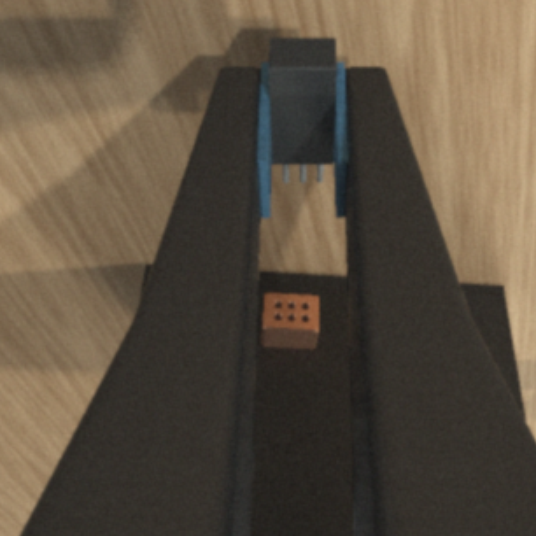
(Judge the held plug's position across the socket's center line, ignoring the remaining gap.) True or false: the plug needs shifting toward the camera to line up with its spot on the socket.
False

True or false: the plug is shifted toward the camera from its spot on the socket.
True

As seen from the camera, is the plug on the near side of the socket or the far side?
near

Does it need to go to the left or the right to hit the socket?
right

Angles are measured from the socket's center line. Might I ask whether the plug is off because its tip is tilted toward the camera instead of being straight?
No

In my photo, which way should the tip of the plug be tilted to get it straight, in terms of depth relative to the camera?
Toward the camera

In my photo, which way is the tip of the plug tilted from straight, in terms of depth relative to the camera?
Away from the camera

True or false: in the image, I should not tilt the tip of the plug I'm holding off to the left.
False

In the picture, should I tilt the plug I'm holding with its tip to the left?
Yes
